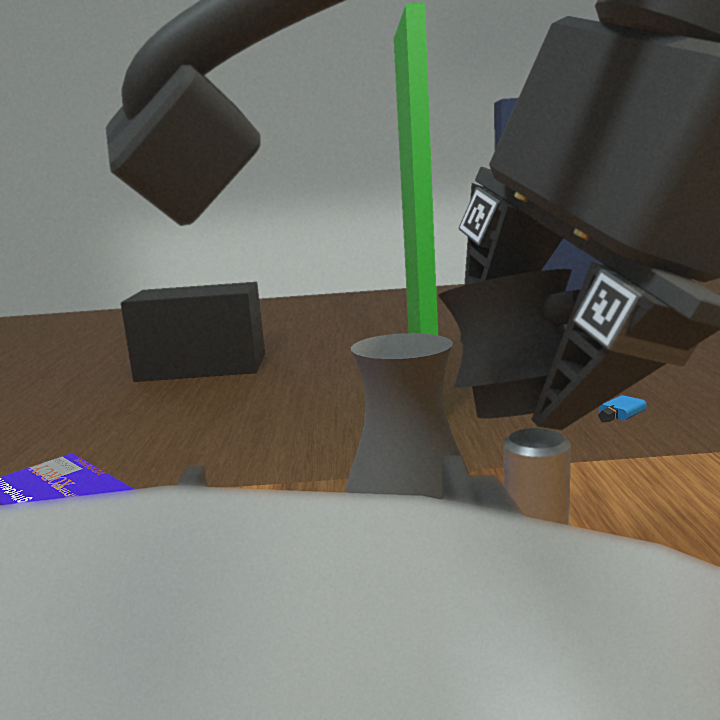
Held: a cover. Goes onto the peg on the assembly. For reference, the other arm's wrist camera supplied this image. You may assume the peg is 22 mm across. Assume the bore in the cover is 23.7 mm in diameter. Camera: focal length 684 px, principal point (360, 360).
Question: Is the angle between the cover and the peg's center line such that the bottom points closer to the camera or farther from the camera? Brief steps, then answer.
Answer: If it were straight, the cover would be seen about 70° from end-on
It's seen about 85° from end-on
Its tail end leans 85 - 70 = 15° farther from the camera, so its bottom points closer to the camera
Answer: Closer
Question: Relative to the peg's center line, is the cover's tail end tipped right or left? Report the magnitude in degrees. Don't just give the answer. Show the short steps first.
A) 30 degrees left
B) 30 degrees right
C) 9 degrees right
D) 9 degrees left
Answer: Bottom at (525, 410)
30 mm back along its center line: (510, 324)
If it were straight, that would be at (525, 325)
The difference has a component of 14.8 px left
At about 3.03 px/mm, that's 14.8 / 3.03 = 4.9 mm
Its tail end leans asin(4.9 / 30) = 9° that way, so its bottom points right
Answer: D
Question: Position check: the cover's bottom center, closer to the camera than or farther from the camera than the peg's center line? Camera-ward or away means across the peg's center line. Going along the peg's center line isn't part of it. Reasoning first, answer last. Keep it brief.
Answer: Bottom at (525, 410), peg at (536, 437)
Gap along the axis ≈ 7.3 mm
Pushed straight on, it lands at (525, 429)
Its miss has a component of 7.7 px farther from the camera
Scale that way ≈ 1.1 px/mm
Offset = 7.7 / 1.1 = 7.0 mm
Answer: Farther
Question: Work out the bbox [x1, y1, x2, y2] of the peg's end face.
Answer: [509, 428, 564, 448]
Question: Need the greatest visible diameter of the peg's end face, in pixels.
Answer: 55
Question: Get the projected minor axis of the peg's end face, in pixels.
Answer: 20
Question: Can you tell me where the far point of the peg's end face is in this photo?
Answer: (536, 428)
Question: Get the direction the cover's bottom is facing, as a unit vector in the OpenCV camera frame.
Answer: [0.17, 0.99, -0.02]
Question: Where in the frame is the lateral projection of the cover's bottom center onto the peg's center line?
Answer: (536, 417)
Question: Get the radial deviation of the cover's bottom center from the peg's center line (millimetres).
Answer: 7.9
